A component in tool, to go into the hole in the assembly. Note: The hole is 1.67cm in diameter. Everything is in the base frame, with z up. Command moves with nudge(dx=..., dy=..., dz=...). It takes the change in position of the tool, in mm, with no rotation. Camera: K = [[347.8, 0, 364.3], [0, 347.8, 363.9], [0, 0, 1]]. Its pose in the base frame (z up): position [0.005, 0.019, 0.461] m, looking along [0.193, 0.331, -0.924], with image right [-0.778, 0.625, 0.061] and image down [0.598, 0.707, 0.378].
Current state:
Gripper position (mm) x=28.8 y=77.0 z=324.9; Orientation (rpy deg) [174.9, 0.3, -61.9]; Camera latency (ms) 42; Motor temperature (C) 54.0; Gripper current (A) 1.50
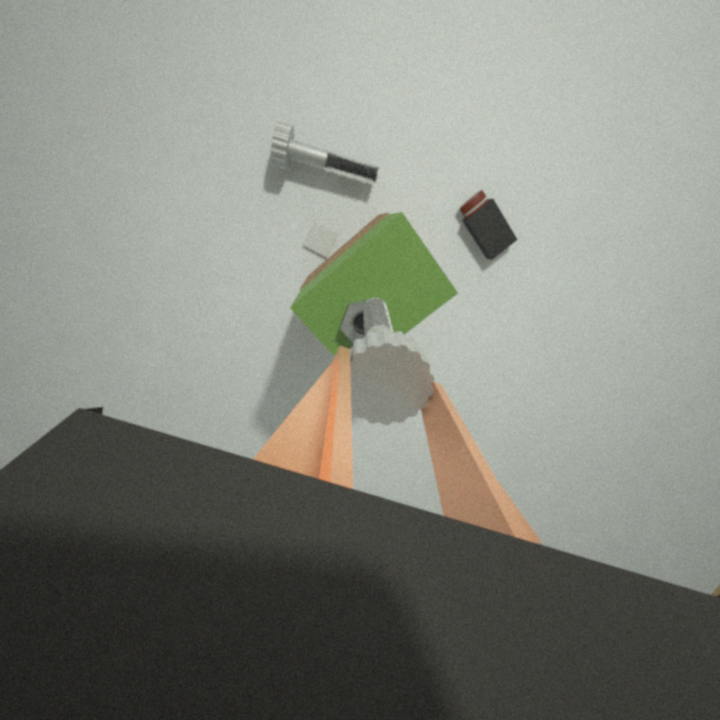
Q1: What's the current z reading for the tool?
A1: 324.9
